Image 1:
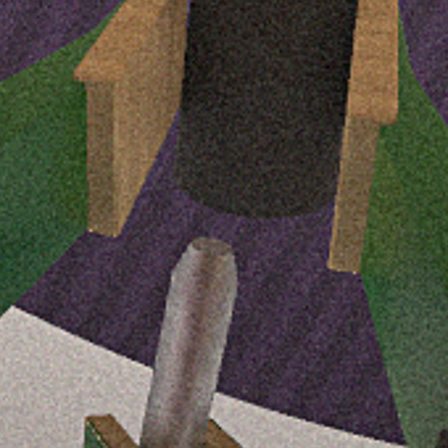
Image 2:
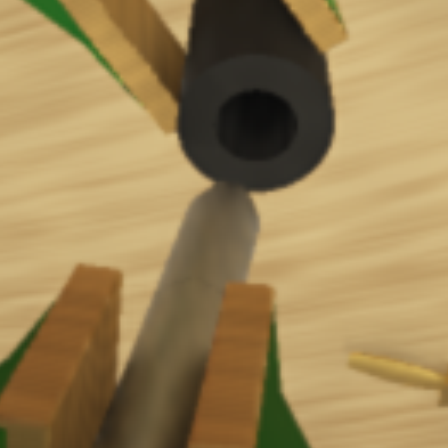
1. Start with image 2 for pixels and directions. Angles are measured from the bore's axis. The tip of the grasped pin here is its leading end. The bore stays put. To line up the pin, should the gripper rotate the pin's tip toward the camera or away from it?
Rotate the tip 4° toward the camera.

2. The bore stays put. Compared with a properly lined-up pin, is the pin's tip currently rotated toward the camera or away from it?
The tip is rotated 4° away from the camera.

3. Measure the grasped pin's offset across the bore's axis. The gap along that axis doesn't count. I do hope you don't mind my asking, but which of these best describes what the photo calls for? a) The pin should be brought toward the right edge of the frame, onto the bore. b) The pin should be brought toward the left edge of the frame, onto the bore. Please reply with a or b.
a

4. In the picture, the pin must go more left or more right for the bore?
More right

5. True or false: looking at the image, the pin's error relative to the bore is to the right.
False

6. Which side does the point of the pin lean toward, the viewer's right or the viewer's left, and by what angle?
The viewer's right, 7°

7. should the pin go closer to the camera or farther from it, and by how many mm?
closer to the camera, 4.9 mm
